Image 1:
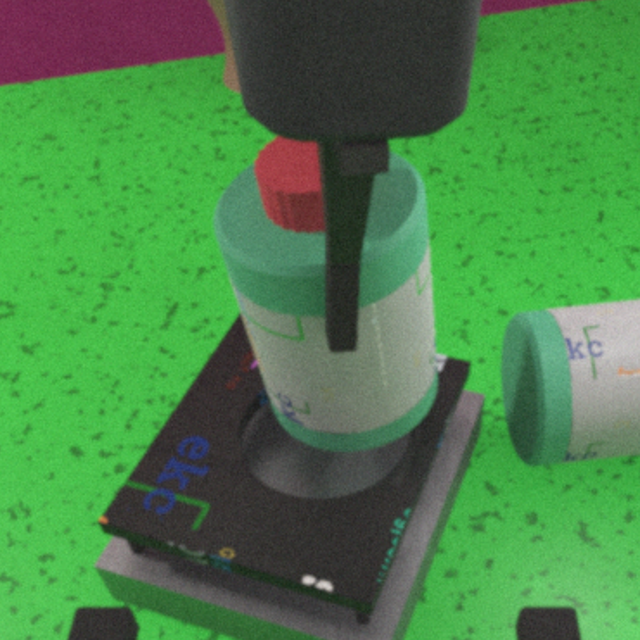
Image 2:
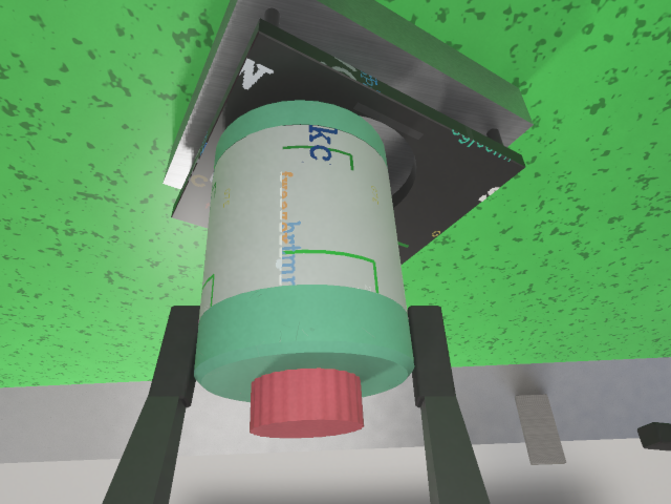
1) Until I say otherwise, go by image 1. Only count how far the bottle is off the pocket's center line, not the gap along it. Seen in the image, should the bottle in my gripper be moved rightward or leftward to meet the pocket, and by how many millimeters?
Leftward, 12 mm
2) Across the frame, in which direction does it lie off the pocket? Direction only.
right
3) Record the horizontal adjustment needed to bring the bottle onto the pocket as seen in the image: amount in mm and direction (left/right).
12 mm left
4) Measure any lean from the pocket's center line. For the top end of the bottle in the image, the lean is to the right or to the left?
left
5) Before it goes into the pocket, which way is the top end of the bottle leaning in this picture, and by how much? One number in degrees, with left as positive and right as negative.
5°
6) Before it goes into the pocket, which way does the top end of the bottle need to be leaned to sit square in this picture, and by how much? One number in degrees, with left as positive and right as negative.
-5°
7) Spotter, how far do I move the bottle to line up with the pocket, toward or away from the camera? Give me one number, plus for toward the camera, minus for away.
+14 mm
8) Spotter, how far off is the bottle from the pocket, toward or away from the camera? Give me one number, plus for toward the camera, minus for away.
-14 mm
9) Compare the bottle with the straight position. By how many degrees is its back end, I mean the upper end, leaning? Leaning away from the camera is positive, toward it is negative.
-2°
